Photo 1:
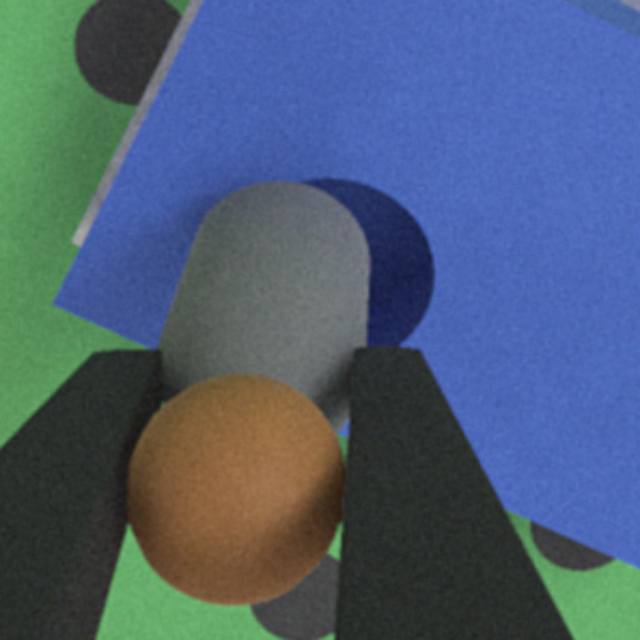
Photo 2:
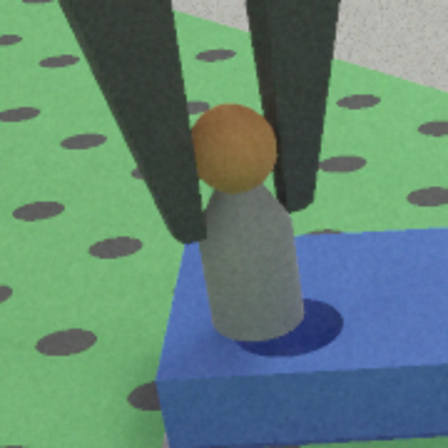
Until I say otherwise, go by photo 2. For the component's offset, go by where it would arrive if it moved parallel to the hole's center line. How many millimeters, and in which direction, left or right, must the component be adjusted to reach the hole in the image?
5.8 mm, right
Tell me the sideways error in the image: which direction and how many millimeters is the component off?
Left, 5.8 mm
